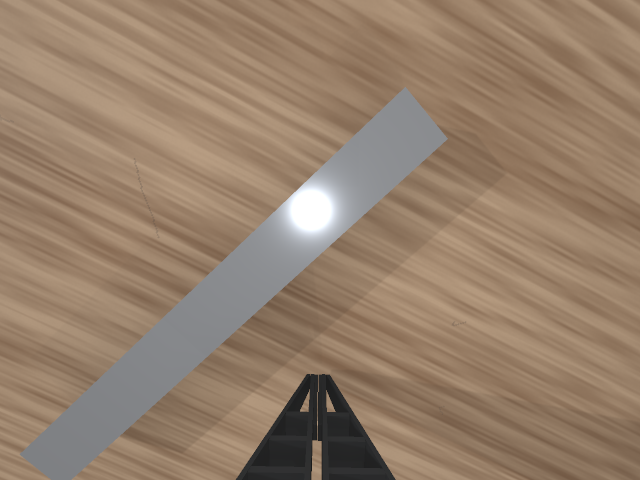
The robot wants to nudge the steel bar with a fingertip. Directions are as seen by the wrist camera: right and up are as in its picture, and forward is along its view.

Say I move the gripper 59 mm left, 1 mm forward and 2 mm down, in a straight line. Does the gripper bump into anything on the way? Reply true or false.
true

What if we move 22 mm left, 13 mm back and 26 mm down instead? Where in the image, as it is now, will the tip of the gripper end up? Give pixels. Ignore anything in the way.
[257, 473]
